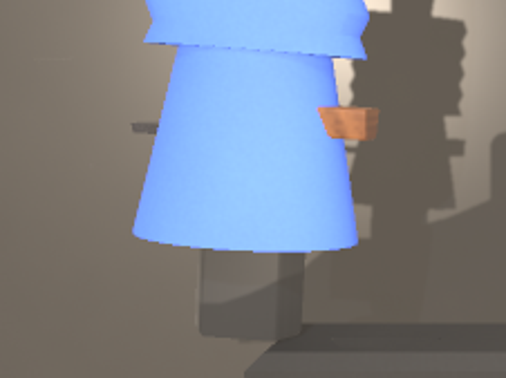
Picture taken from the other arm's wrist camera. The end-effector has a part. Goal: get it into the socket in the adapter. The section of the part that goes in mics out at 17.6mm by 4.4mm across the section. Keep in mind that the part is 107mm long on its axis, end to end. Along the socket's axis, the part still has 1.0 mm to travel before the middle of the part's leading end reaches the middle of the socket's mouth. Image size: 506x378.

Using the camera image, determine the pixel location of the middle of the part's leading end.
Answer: x=243, y=334

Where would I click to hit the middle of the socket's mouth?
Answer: x=382, y=342

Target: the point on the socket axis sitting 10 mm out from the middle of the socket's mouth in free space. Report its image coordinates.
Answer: x=381, y=282

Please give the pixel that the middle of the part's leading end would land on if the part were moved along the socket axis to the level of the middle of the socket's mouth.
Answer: x=243, y=340

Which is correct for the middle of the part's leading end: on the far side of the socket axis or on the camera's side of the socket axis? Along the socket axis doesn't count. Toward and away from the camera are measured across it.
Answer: far side

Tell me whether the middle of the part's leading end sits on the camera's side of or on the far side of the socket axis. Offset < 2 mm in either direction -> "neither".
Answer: far side

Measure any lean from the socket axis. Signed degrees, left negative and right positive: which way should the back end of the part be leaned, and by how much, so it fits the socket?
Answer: -4°

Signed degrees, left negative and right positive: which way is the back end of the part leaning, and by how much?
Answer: +4°

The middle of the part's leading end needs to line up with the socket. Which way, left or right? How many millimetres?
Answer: right, 21.3 mm

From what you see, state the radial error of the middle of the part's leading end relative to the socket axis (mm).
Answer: 23.0 mm
